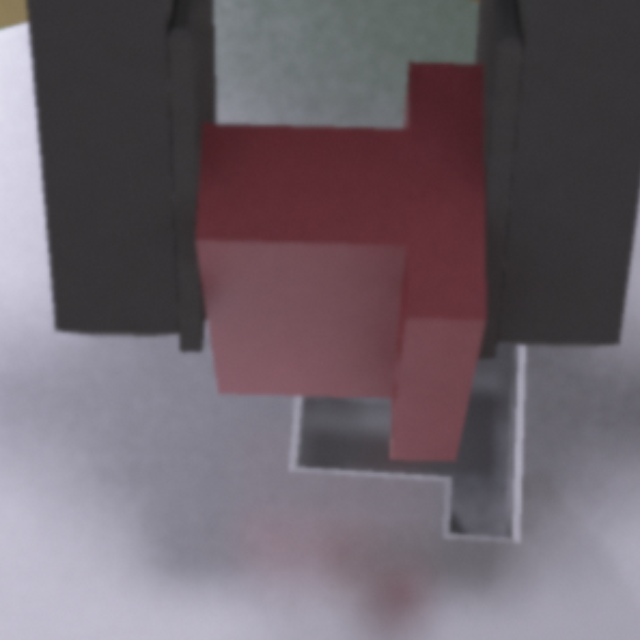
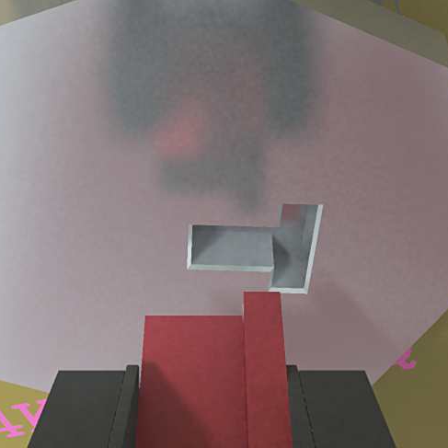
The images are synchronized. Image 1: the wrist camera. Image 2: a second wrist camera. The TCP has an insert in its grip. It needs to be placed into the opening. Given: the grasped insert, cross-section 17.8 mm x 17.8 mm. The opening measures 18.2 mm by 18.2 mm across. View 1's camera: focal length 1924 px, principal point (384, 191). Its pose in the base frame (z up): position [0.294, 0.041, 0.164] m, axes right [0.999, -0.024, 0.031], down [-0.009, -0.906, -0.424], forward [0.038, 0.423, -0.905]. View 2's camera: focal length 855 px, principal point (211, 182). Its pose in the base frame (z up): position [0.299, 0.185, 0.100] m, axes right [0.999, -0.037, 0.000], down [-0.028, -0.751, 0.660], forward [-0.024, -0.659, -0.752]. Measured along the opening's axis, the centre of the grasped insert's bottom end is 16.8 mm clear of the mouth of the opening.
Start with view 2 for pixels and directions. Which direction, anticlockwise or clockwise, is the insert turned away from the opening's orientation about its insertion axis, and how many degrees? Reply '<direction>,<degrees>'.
anticlockwise,3
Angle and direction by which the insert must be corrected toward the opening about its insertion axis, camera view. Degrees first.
3° clockwise
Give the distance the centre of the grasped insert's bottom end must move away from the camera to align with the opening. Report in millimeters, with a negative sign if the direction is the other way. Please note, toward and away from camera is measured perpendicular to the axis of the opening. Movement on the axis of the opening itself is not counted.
0.7
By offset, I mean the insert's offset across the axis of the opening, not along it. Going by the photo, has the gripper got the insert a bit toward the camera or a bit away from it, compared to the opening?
A bit toward the camera, 0.7 mm.
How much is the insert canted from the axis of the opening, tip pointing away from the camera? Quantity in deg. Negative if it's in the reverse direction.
0
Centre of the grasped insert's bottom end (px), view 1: (338, 346)
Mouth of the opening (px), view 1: (408, 423)
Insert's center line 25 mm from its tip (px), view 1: (341, 210)
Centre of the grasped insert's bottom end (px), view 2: (211, 335)
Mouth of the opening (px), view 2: (251, 249)
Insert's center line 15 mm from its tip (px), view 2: (211, 431)
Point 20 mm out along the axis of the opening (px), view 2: (256, 356)
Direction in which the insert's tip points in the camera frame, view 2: [0.00, -0.66, 0.75]
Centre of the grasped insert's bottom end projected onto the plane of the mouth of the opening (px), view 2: (211, 247)
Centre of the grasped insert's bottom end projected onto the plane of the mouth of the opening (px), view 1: (336, 415)
